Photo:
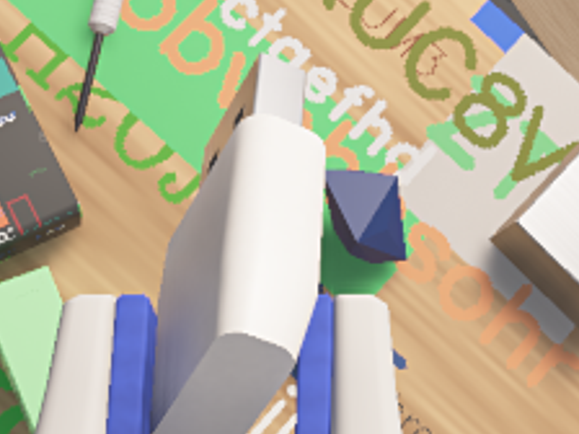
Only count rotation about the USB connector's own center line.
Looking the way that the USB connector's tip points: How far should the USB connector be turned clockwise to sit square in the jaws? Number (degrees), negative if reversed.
-28.6

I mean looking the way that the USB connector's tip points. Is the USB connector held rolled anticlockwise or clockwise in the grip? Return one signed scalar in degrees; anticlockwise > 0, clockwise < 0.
-28.6

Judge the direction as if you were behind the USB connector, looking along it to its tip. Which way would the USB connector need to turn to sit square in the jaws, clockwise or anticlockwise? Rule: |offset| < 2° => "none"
Anticlockwise

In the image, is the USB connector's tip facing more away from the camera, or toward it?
Away
